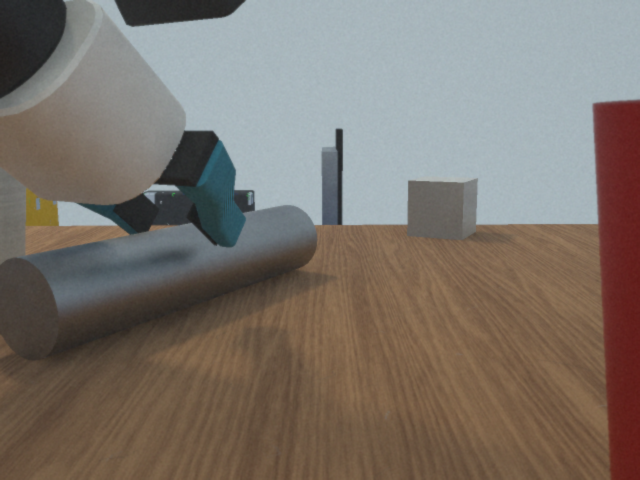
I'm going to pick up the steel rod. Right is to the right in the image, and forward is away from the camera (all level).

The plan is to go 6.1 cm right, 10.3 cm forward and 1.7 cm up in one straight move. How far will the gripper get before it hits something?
All the way
